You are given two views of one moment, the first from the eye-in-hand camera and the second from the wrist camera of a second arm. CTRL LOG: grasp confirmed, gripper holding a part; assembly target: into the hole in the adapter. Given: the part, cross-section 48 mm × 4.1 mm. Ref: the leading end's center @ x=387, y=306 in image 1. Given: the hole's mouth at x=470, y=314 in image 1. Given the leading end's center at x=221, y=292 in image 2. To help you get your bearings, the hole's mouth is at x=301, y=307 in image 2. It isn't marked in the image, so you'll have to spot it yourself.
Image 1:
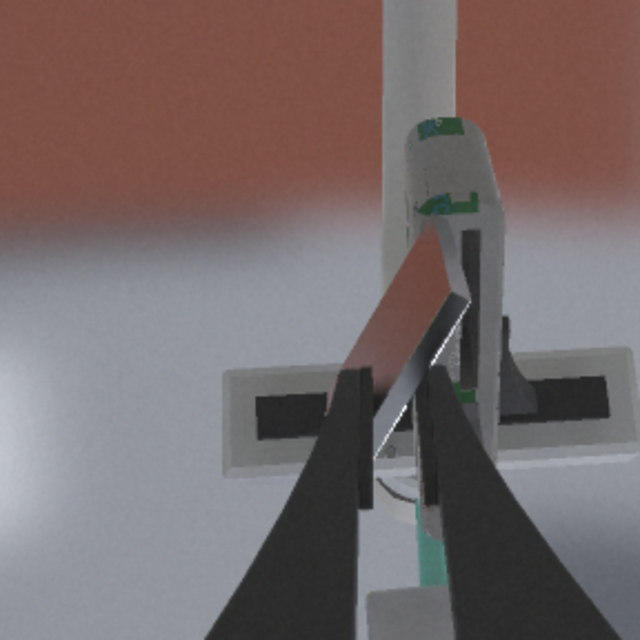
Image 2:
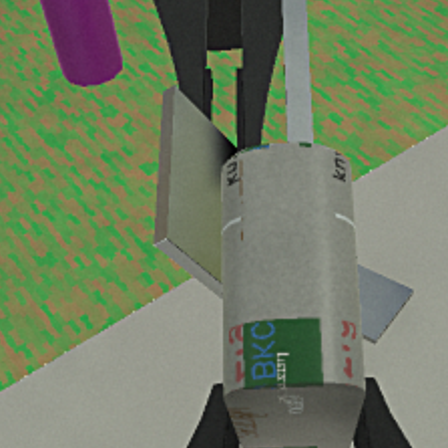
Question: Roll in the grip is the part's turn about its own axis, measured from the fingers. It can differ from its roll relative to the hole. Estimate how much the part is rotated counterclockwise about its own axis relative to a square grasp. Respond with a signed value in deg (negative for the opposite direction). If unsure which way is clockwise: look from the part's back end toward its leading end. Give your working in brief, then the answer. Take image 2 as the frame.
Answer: Across its leading end, its midline runs from x=215, y=295 to x=228, y=289
Square in the fingers, that would run from x=213, y=292 to x=230, y=291
So it's rolled about 32° clockwise
Final answer: -32
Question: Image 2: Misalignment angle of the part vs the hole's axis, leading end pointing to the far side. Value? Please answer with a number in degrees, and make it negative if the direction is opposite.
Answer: -18
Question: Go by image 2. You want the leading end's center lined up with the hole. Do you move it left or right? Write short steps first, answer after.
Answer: Leading end at x=221, y=292, hole at x=301, y=307
Gap along the axis ≈ 8.2 mm
Pushed straight in, it lands at x=222, y=323
Its miss has a component of 79.9 px left
Scale that way ≈ 4.12 px/mm
Offset = 79.9 / 4.12 = 19.4 mm
Final answer: right
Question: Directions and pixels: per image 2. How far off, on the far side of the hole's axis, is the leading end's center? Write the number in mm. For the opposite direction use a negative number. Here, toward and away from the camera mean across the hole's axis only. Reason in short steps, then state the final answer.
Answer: Image 2: leading end at x=221, y=292, hole at x=301, y=307
Image 1: leading end at x=387, y=306, hole at x=470, y=314
Let g be the gap along the axis, d the offset away from image 2's camera, and s the offset to the right in image 2
s ≈ -19.4 mm
In image 2 it looks 4.7 mm out along the axis: 0.95 g - 0.31 d - 0.01 s = 4.7
In image 1 it looks -5.0 mm out along the axis: 0.62 g - 0.78 d + 0.09 s = -5.0
Solving: g = 8.2 mm, d = 10.7 mm
Final answer: 10.7
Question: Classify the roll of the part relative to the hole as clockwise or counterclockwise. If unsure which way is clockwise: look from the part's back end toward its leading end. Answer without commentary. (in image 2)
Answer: clockwise
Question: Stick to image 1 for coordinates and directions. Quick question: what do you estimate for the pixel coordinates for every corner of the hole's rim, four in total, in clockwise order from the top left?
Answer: x=461, y=230, x=481, y=229, x=478, y=389, x=460, y=390
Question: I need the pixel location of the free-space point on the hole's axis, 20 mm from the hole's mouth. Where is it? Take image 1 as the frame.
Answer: x=480, y=369
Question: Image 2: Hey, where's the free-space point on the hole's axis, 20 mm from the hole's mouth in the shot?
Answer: x=298, y=229
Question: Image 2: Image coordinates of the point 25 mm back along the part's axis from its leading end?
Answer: x=222, y=217
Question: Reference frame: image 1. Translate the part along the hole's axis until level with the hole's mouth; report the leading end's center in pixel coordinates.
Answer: x=385, y=285
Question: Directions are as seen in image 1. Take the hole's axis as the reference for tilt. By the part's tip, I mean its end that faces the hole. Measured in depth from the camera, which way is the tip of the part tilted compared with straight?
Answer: Away from the camera
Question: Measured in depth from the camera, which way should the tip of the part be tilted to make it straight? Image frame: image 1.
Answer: Toward the camera
